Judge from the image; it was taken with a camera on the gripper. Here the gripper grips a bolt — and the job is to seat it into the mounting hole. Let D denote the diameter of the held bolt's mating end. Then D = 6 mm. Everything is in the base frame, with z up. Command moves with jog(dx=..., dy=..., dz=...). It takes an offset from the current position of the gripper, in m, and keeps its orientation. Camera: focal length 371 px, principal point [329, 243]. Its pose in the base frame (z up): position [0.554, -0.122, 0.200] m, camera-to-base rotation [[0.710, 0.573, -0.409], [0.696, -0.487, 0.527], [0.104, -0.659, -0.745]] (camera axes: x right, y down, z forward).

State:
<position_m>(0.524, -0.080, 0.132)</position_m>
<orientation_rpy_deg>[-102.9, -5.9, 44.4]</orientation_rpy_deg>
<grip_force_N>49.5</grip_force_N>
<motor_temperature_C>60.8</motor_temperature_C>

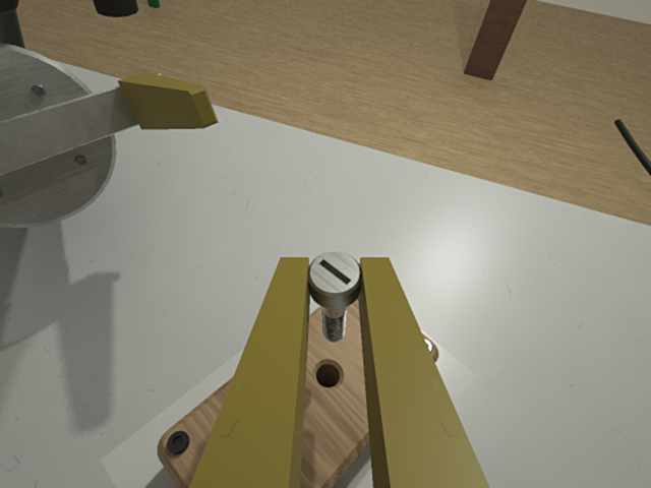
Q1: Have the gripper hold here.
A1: jog(dx=0.000, dy=0.000, dz=0.000)
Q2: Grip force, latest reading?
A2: 49.5 N
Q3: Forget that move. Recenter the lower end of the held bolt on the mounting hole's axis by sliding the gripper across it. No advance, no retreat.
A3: jog(dx=0.003, dy=-0.002, dz=0.000)
